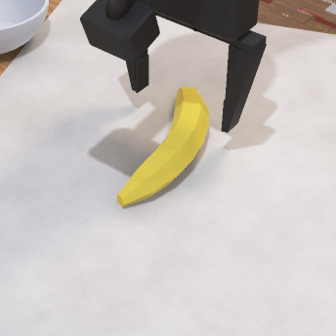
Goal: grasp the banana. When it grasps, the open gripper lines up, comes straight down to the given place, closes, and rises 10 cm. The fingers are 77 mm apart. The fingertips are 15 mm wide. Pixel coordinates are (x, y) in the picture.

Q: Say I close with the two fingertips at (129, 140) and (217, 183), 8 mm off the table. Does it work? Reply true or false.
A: true
